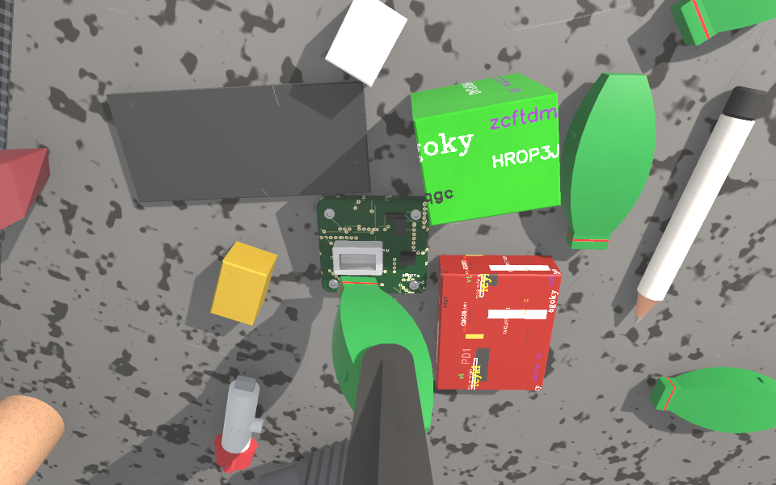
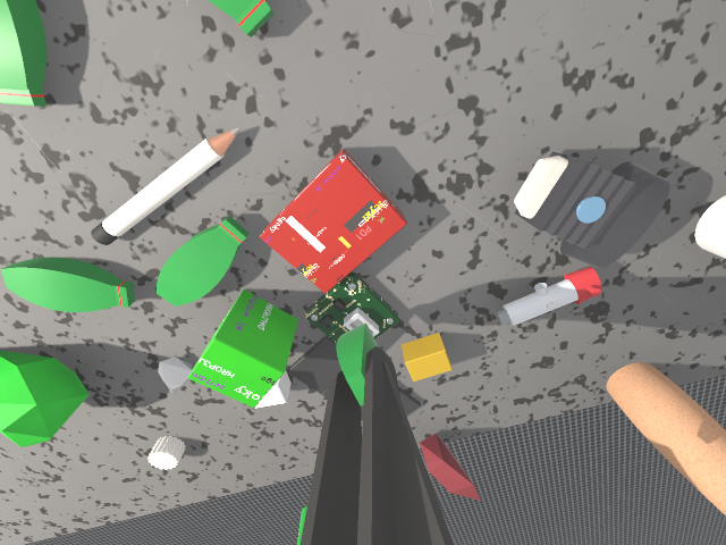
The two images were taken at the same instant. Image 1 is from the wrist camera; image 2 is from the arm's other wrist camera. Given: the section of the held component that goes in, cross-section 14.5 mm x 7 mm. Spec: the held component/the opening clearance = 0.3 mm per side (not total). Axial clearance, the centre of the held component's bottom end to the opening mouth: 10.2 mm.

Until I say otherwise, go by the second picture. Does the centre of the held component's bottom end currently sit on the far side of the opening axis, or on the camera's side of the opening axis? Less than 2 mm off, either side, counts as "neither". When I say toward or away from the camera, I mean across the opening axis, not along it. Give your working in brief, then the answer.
The second picture: tip at (366, 335), opening at (361, 328)
The first picture: tip at (355, 283), opening at (357, 262)
Let g be the gap along the axis, d the offset away from the second picture's camera, and s the offset to the right in the second picture
s ≈ 2.9 mm
In the second picture it looks 4.0 mm out along the axis: 0.6 g + 0.8 d - 0.01 s = 4.0
In the first picture it looks 8.3 mm out along the axis: 0.49 g - 0.44 d + 0.76 s = 8.3
Solving: g = 10.1 mm, d = -2.6 mm
Answer: Camera's side
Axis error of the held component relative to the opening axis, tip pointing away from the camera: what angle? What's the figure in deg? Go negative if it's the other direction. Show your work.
If it were straight, the held component would be seen about 38° from end-on
It's seen about 18° from end-on
Its back end leans 38 - 18 = 20° towards the camera, so its tip points away from the camera
Answer: +20
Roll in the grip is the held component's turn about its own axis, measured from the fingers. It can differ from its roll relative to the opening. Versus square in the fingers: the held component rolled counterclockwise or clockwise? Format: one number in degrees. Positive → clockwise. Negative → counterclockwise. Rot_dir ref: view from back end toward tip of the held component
+14
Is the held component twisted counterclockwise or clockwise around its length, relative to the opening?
Clockwise
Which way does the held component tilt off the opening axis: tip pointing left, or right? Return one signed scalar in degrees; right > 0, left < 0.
+3
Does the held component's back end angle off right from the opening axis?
No
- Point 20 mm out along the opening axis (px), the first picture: (352, 287)
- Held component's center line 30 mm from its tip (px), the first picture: (374, 339)
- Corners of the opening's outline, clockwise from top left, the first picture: (338, 253), (375, 254), (375, 270), (339, 269)
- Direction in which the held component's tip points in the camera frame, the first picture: [-0.27, -0.58, 0.77]
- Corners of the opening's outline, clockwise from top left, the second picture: (348, 325), (357, 318), (374, 332), (365, 339)
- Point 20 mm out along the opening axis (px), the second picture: (362, 350)
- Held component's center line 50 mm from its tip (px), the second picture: (362, 370)
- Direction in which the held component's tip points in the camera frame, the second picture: [0.04, -0.13, 0.99]
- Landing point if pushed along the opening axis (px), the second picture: (366, 325)
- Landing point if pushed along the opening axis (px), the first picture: (358, 270)
